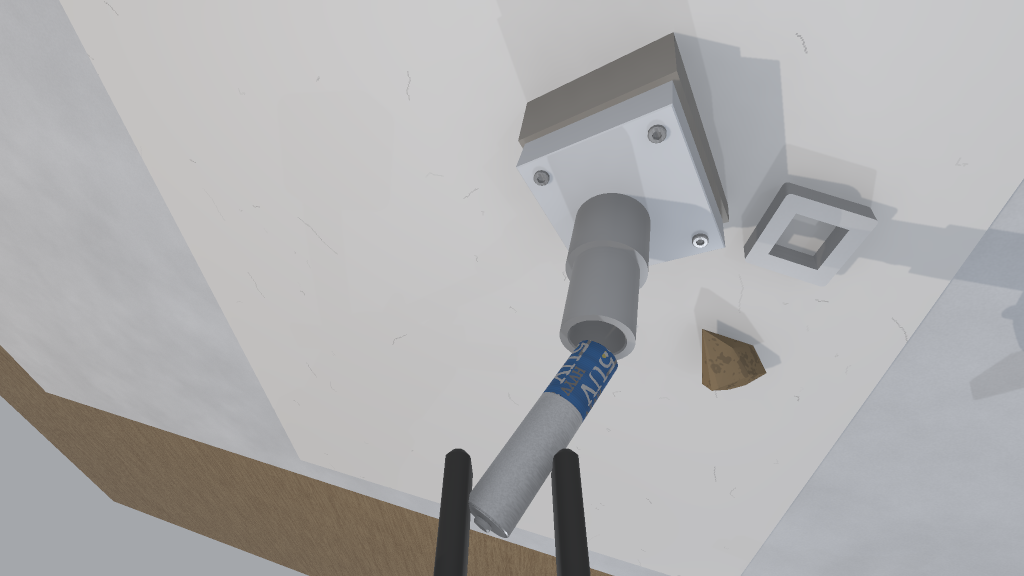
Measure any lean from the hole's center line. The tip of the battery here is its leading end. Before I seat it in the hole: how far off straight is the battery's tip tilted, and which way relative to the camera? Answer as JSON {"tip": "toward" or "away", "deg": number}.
{"tip": "toward", "deg": 2}

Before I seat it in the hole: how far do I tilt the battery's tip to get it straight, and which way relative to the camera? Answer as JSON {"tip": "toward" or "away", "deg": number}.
{"tip": "away", "deg": 2}

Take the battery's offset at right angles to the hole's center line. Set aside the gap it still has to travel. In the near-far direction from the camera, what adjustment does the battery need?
Move it nearer the camera.

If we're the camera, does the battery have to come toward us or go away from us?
toward us

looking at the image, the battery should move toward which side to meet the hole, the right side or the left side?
the left side

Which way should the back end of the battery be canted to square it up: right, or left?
It should be canted right.

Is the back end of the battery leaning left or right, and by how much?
Left, 23°
